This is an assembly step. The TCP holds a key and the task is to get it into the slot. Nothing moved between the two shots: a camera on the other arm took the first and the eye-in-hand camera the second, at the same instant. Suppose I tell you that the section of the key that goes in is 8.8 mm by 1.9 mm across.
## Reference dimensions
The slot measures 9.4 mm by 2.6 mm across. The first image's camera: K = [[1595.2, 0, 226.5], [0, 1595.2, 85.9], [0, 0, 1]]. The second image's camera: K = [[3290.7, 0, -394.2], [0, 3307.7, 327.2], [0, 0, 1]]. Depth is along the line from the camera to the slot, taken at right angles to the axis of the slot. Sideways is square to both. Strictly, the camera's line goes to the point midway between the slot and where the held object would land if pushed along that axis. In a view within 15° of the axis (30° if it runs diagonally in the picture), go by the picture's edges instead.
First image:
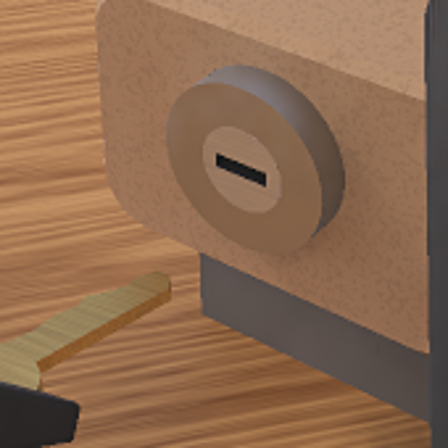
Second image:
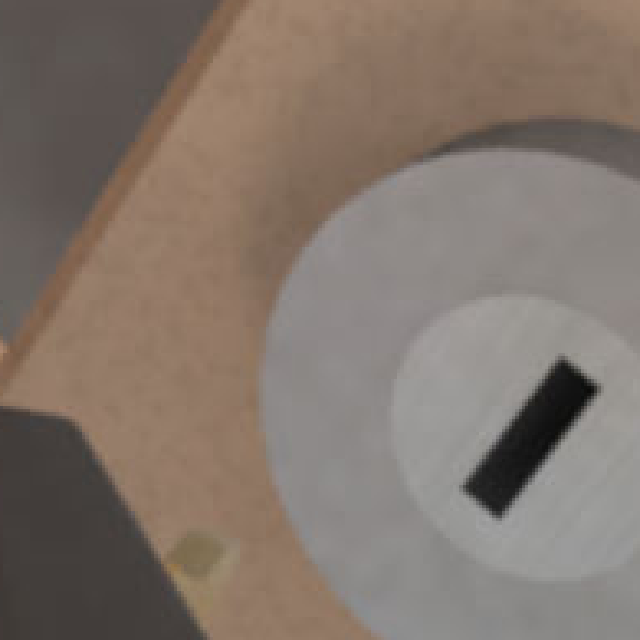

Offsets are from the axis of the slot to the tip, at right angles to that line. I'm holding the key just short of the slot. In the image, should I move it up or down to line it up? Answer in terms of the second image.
down
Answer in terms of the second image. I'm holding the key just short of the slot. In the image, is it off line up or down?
up
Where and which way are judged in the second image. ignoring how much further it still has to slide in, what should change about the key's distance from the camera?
make it closer
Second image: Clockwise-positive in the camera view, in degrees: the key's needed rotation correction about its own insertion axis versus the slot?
13°
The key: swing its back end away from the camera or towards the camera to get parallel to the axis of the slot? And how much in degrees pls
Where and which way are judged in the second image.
8° away
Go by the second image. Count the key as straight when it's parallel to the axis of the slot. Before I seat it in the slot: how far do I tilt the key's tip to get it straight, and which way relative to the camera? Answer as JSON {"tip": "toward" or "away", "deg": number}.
{"tip": "toward", "deg": 8}
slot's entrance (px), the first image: (241, 169)
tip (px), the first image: (164, 278)
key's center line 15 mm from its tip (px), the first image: (86, 321)
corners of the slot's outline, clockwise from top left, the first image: (216, 152), (266, 173), (266, 187), (216, 166)
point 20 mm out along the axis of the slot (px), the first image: (159, 235)
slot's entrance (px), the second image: (530, 439)
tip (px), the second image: (213, 560)
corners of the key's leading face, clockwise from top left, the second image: (203, 526), (242, 545), (223, 594), (184, 575)
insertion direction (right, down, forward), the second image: [0.61, -0.29, 0.74]
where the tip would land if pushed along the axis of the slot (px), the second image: (423, 410)
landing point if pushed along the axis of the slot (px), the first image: (255, 202)
